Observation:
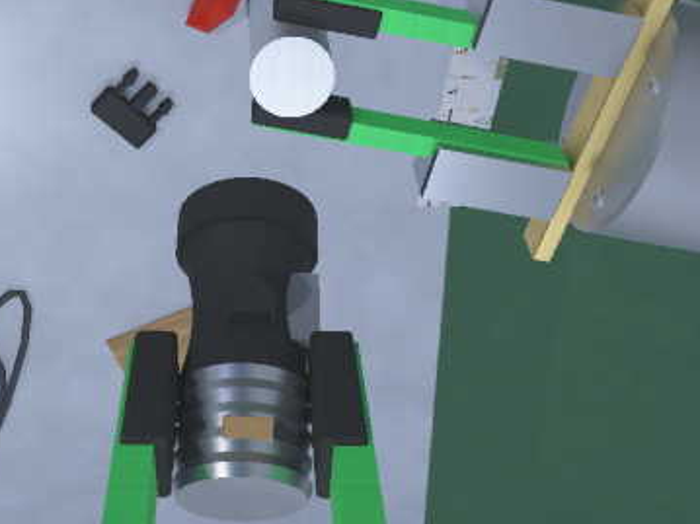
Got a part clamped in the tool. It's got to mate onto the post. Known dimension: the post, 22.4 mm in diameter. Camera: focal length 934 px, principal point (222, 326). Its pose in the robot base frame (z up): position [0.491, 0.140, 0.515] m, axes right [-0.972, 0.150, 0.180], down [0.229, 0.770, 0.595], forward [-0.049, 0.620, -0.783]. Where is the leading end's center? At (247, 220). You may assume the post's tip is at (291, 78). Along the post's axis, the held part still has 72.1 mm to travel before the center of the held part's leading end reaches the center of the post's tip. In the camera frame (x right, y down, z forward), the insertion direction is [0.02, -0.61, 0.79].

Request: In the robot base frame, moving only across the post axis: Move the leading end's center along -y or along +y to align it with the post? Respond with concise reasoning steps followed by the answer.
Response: Move right ≈ 11.8 mm, along [-0.98, 0.07, 0.20]
Move farther from the camera ≈ 1.1 mm, along [0.07, 1.00, 0.01]
y: 11.8 × 0.07 + 1.1 × 1.0 = 1.9 mm
Final answer: +y
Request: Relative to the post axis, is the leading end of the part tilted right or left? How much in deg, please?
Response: 3 degrees right
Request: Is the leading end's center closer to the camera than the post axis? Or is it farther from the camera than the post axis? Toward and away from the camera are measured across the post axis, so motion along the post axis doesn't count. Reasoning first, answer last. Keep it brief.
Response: Leading end at (247, 220), post at (291, 78)
Gap along the axis ≈ 72.1 mm
Pushed straight on, it lands at (246, 77)
Its miss has a component of 4.0 px closer to the camera
Scale that way ≈ 3.61 px/mm
Offset = 4.0 / 3.61 = 1.1 mm
Final answer: Closer
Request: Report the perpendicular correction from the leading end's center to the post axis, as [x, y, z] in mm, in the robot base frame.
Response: [-11.5, 1.9, 2.4]
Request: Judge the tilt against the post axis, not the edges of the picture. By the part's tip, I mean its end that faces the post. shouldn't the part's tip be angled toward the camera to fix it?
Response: no
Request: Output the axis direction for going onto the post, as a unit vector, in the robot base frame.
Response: [-0.20, 0.02, -0.98]
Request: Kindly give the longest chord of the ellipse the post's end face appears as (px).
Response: 85
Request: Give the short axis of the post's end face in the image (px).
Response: 80
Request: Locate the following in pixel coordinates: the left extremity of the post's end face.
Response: (249, 80)
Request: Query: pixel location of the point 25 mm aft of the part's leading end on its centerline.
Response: (245, 326)
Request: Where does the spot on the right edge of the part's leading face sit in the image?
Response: (317, 218)
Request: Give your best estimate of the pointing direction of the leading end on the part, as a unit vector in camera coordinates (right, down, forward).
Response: [0.03, -0.87, 0.50]
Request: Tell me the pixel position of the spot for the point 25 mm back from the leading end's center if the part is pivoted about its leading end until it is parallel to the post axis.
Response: (248, 292)
